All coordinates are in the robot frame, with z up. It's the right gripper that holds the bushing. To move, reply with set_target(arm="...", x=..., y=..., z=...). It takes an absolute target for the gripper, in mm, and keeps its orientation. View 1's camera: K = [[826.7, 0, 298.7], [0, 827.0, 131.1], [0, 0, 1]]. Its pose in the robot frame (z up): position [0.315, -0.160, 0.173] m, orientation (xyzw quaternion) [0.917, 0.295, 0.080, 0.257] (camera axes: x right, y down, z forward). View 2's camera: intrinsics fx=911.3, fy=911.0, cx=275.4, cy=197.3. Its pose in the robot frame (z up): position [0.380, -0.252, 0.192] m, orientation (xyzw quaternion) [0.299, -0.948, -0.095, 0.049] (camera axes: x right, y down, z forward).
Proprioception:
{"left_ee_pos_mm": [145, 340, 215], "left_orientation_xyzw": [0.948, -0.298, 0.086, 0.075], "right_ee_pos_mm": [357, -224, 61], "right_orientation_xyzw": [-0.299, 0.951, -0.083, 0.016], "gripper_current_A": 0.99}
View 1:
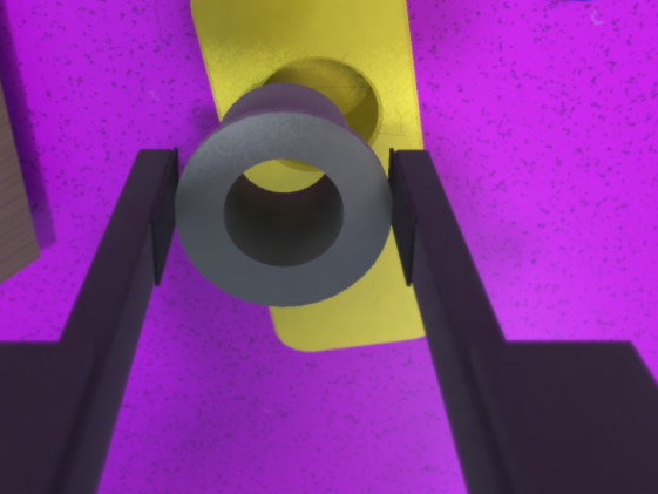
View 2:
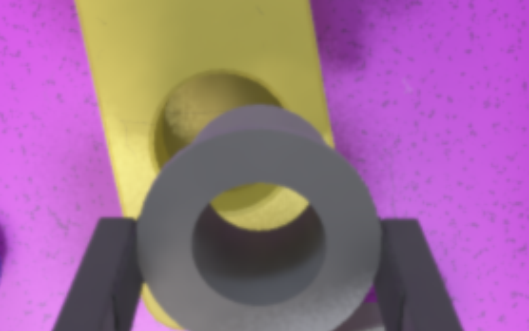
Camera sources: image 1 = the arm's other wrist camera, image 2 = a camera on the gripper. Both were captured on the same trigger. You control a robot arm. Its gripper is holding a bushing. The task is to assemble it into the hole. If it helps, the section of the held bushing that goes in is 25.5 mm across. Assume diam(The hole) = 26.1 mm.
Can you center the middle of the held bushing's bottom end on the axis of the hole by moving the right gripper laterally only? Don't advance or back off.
set_target(arm="right", x=364, y=-223, z=61)
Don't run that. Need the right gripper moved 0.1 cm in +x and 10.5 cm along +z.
set_target(arm="right", x=358, y=-224, z=166)
